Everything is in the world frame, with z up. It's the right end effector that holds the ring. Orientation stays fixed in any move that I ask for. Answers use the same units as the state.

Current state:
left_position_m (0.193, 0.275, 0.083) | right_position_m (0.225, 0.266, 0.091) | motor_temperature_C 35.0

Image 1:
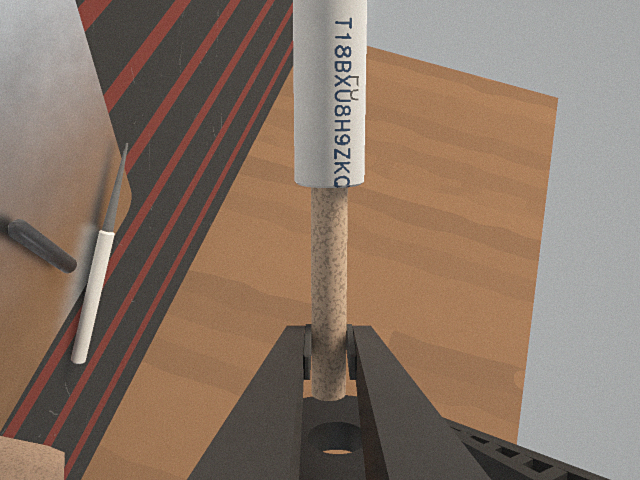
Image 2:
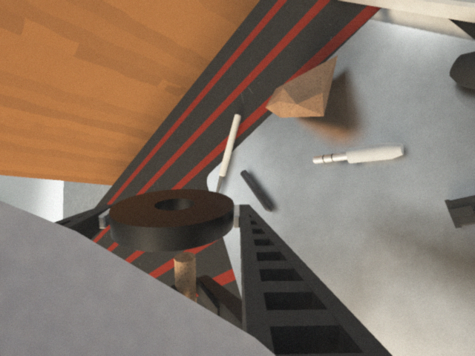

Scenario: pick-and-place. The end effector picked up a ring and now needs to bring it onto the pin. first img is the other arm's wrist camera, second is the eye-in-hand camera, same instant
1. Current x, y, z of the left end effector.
(0.193, 0.275, 0.083)
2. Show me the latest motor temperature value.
35.0 C
